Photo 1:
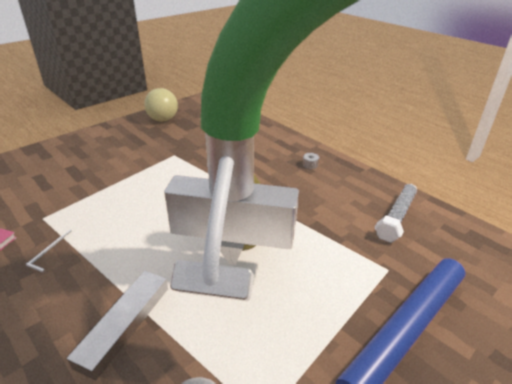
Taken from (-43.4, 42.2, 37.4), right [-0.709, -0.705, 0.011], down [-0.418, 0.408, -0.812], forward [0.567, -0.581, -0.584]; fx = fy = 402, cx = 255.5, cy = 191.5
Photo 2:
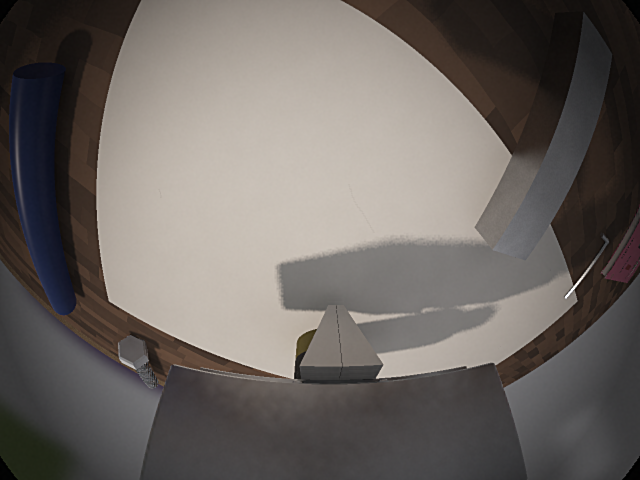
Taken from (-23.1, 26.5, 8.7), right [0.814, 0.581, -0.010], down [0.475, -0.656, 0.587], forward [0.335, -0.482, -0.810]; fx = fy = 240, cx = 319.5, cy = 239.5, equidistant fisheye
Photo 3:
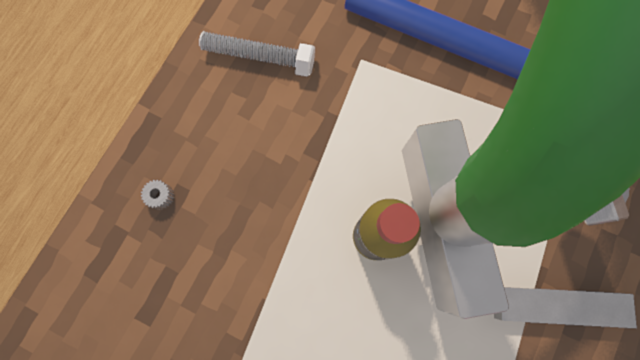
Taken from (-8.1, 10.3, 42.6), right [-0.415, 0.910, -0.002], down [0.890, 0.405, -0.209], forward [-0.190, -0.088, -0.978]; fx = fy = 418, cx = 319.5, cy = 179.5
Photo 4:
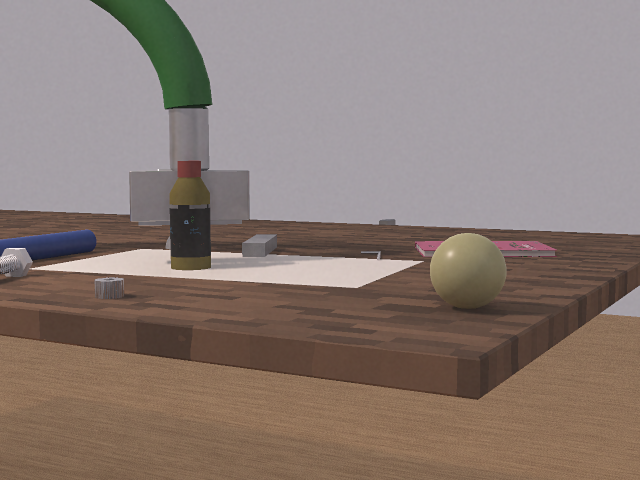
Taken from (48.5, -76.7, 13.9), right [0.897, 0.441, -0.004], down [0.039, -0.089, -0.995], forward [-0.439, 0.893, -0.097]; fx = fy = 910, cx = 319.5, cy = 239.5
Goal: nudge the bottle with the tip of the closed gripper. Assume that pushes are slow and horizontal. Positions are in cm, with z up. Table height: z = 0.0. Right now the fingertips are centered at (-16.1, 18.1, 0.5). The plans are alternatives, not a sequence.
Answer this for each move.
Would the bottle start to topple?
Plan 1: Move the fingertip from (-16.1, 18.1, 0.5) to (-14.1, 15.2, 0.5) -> No.
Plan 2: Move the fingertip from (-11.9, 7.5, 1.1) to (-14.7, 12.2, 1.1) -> No.
